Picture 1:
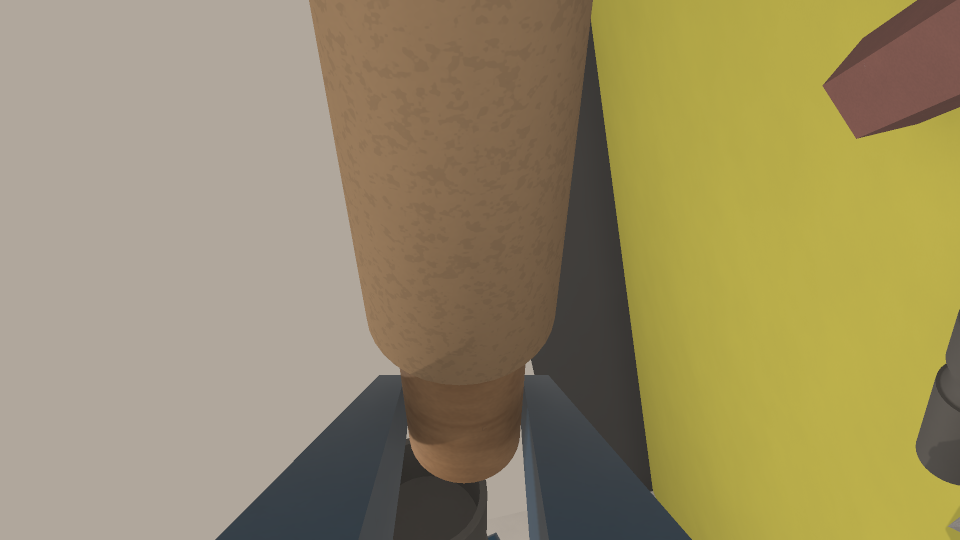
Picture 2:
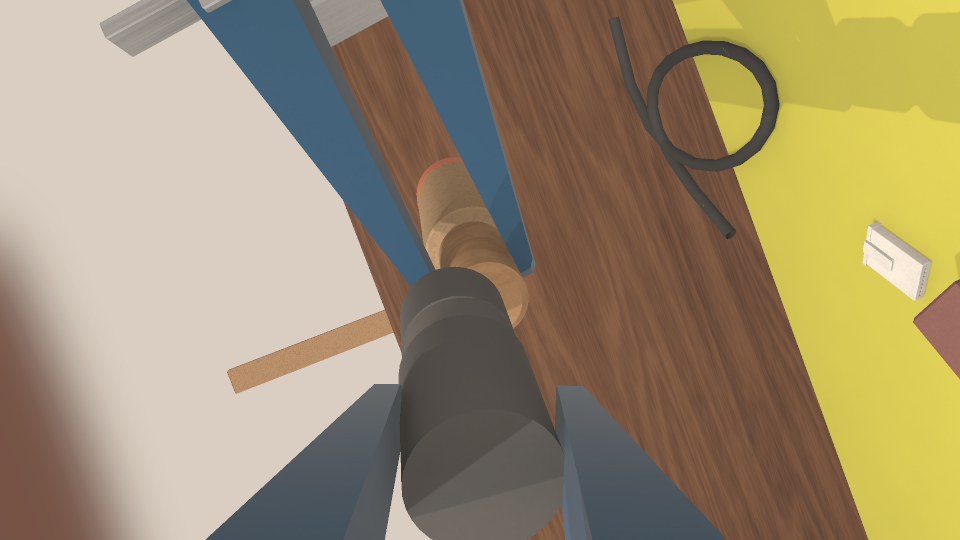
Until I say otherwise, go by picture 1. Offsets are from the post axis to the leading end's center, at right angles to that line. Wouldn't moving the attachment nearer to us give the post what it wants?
No
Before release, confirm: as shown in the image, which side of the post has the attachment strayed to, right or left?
Left
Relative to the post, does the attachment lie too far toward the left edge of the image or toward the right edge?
It lies too far toward the left edge.
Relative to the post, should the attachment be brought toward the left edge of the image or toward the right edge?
It should be brought toward the right edge.
